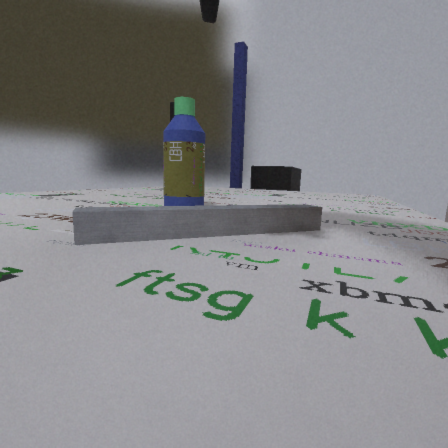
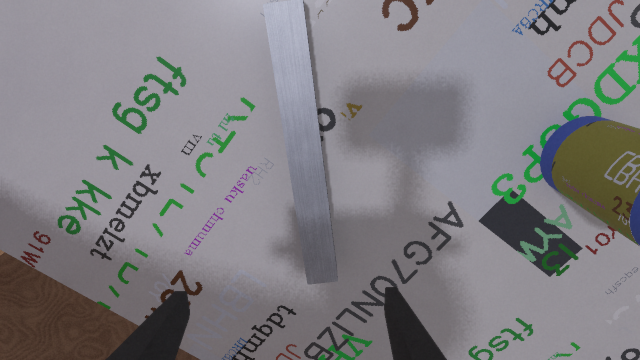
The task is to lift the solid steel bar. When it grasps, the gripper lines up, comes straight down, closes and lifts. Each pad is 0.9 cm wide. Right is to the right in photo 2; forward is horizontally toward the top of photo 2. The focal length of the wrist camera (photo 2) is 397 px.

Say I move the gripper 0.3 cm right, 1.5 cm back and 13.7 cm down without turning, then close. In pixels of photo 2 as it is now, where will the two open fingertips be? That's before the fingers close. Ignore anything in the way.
[259, 186] and [354, 185]

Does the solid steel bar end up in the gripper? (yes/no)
no

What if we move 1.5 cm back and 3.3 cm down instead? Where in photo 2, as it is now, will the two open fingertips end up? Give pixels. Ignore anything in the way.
[217, 280] and [369, 277]

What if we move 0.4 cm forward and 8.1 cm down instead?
[236, 192] and [359, 190]
